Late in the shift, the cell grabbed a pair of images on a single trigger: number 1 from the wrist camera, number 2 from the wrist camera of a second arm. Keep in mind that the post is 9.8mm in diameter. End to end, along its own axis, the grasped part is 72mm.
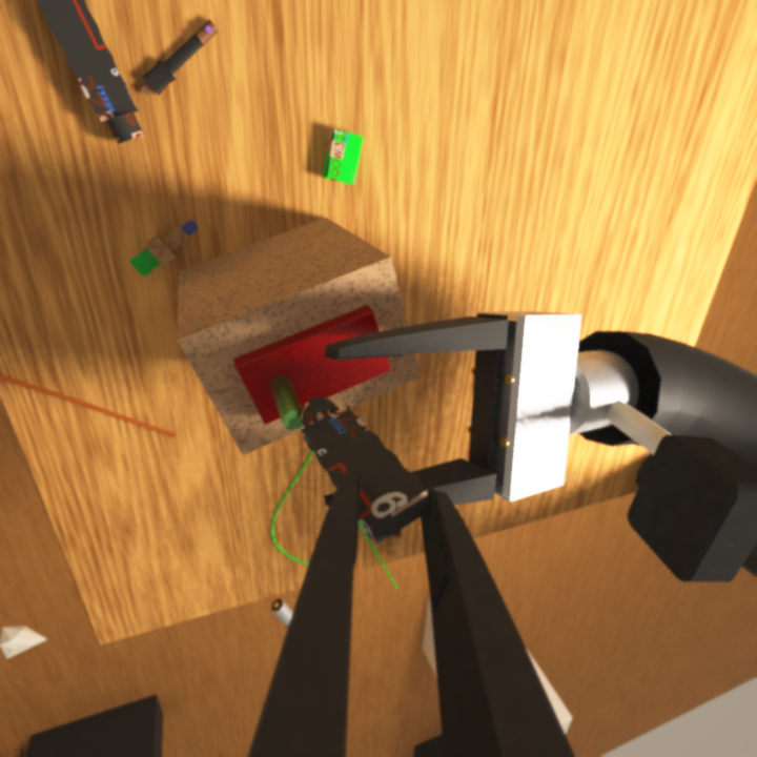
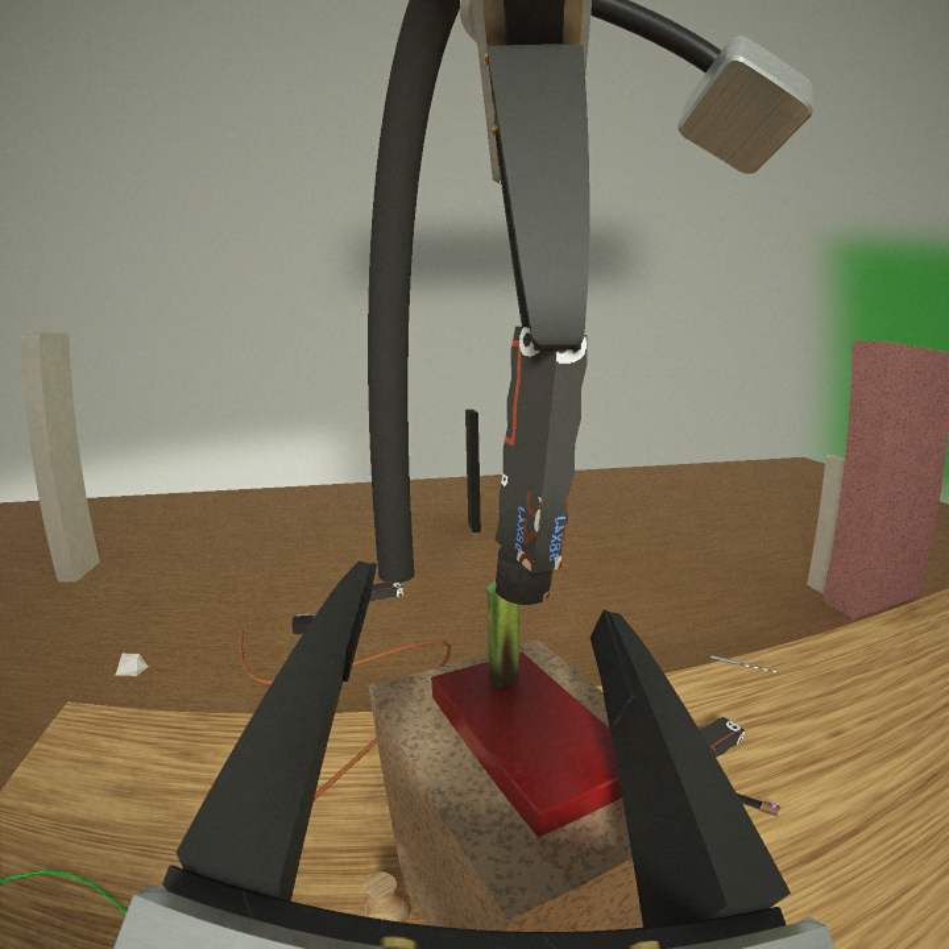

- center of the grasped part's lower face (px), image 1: (318, 413)
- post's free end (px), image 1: (295, 423)
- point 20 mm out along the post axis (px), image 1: (306, 450)
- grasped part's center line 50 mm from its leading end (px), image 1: (369, 477)
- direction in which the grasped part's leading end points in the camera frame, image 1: [-0.44, -0.36, 0.82]
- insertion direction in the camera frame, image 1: [-0.35, -0.44, 0.83]
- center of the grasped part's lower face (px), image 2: (522, 591)
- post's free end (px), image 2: (503, 582)
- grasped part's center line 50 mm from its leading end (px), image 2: (541, 416)
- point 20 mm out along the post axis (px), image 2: (502, 518)
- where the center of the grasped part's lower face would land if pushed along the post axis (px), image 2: (522, 594)
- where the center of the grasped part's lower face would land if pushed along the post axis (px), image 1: (317, 412)

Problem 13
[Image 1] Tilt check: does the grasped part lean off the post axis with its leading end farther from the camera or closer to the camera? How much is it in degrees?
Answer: farther, 2.5 degrees

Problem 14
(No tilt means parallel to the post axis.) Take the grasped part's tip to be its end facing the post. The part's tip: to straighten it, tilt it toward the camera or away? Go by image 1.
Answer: Toward, by 2.5°.

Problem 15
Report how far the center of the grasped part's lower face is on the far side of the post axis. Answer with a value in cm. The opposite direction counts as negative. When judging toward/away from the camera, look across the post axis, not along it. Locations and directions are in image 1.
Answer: -0.06
